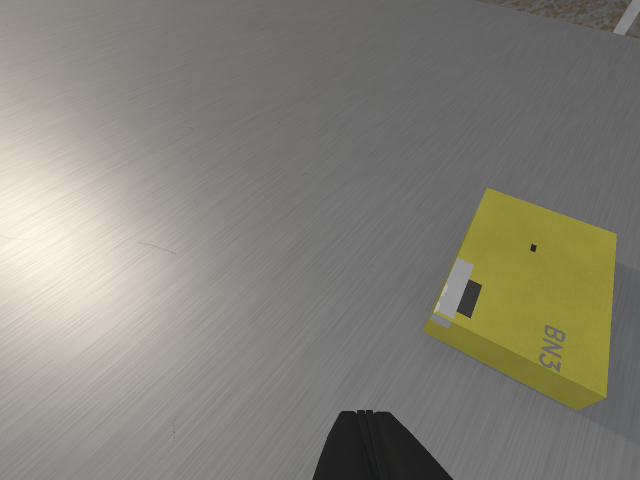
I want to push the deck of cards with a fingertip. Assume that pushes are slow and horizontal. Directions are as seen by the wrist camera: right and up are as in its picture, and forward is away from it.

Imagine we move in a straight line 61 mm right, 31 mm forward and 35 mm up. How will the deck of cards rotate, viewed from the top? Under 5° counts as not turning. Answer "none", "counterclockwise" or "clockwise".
none

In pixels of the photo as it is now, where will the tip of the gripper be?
(502, 303)
